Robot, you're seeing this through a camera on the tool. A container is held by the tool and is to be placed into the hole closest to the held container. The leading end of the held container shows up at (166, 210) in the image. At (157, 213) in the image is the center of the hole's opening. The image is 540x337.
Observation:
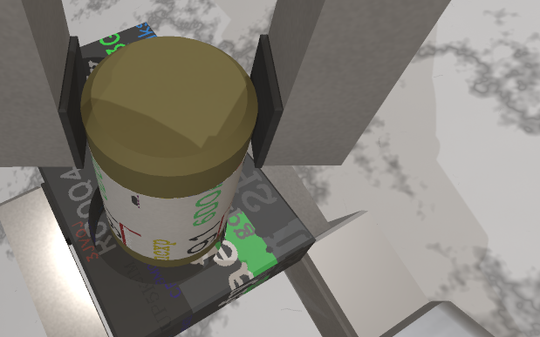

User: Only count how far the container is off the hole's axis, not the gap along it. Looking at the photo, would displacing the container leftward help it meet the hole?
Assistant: Yes

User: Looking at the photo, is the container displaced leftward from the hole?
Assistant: No

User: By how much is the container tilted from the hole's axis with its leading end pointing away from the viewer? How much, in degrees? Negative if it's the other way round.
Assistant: 0
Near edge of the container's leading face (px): (167, 261)
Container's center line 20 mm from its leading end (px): (167, 172)
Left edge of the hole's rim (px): (88, 213)
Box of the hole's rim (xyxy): [88, 154, 227, 283]
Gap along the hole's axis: 1.4 mm
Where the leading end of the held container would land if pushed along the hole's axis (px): (166, 212)
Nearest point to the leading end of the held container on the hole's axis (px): (157, 211)
